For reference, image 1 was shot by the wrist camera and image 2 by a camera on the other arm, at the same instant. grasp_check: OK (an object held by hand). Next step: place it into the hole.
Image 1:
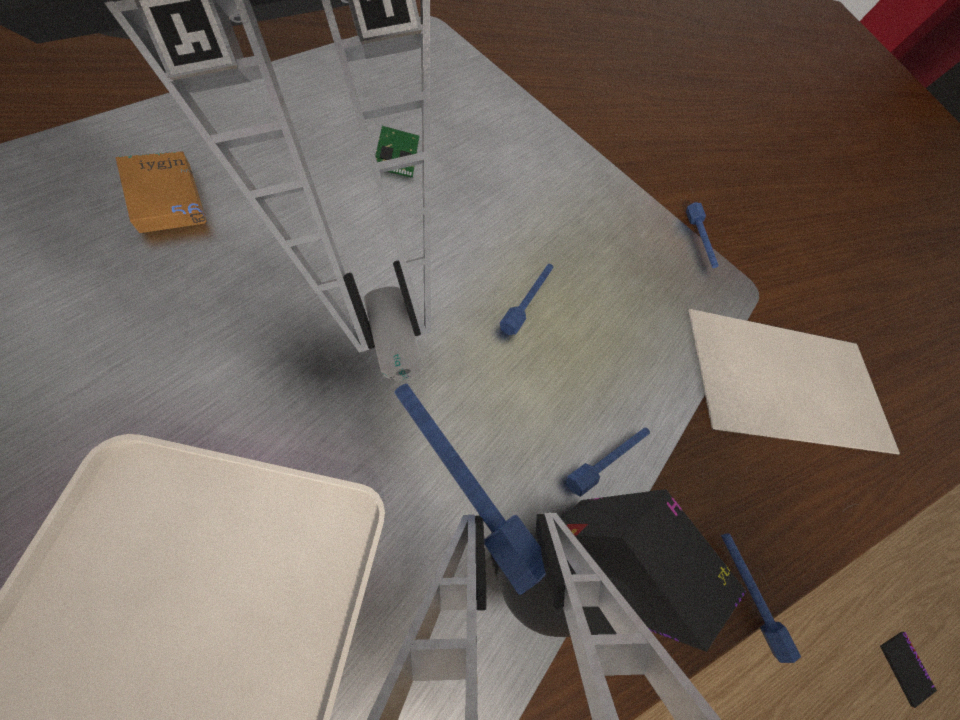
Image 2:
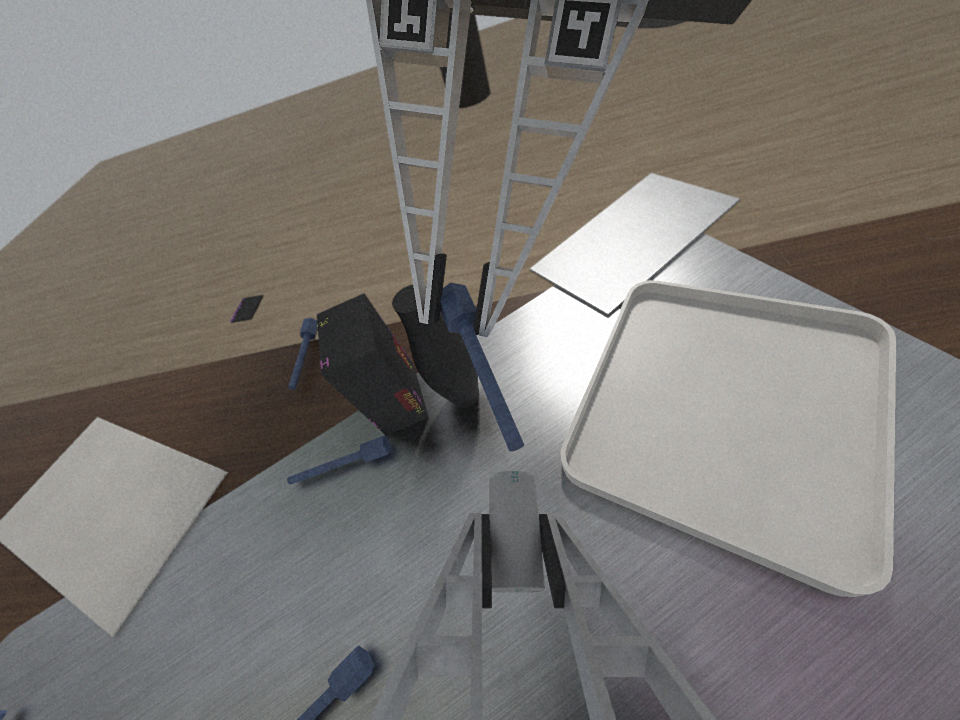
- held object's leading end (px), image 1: (401, 388)
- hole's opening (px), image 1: (403, 372)
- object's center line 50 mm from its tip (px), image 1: (496, 522)
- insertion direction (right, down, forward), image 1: [-0.30, -0.90, 0.32]
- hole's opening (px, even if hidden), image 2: (512, 477)
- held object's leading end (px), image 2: (516, 447)
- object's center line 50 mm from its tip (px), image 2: (464, 326)
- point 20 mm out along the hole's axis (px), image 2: (509, 418)
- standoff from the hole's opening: 7.4 mm
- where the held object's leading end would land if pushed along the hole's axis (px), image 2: (518, 471)
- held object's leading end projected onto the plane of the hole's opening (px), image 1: (396, 368)
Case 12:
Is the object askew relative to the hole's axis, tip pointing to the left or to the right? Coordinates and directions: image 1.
left
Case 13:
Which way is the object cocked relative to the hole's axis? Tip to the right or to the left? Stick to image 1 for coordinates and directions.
left
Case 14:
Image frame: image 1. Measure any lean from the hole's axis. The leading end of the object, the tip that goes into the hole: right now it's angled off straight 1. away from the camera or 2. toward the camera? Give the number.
1
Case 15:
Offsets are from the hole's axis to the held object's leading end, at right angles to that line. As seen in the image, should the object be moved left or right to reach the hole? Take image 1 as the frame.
Right
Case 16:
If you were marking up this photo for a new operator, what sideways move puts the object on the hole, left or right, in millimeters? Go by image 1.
Right, 2.0 mm
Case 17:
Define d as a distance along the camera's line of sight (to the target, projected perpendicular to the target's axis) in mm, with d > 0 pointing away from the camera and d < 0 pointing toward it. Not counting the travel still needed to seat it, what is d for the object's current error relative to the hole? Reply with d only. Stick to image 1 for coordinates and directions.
-5.7
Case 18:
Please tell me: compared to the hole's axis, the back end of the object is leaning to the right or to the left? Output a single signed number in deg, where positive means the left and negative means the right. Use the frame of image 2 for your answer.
19
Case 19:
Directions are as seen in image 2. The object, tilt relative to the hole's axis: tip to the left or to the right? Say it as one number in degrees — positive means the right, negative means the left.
19
